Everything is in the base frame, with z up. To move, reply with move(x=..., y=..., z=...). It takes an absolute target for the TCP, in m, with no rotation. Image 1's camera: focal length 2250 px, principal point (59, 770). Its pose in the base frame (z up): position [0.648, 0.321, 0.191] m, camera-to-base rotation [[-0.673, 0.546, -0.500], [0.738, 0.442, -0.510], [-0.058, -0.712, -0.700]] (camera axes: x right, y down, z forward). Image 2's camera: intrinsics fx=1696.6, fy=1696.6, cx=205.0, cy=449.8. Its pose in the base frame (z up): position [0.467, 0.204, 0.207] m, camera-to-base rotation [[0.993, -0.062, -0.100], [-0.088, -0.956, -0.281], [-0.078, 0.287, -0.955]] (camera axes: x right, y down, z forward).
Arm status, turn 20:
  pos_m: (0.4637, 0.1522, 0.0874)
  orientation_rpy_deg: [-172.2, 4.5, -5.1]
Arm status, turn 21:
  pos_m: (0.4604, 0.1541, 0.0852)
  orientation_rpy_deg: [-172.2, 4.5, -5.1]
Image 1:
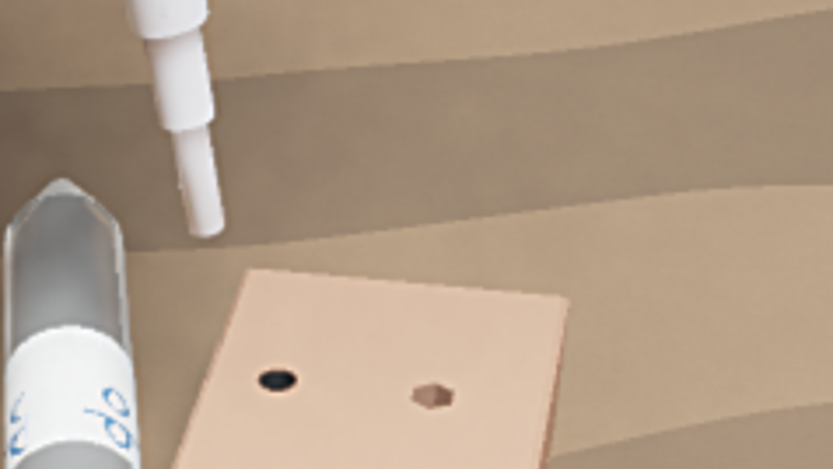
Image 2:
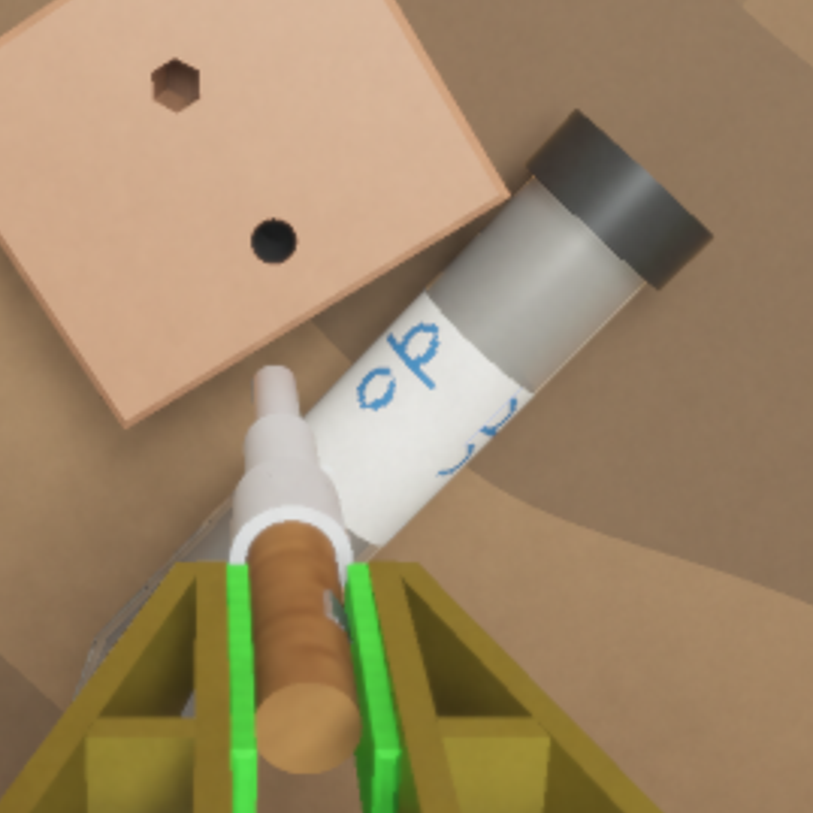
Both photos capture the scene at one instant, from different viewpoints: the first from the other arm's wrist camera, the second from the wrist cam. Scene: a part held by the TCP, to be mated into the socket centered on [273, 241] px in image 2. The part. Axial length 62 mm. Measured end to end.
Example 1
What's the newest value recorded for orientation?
[-172.2, 4.5, -5.1]
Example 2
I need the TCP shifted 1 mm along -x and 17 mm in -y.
move(x=0.4594, y=0.1371, z=0.0852)
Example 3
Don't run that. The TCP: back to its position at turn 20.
move(x=0.4637, y=0.1522, z=0.0874)
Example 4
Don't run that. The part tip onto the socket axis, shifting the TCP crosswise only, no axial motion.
move(x=0.4606, y=0.1657, z=0.0852)
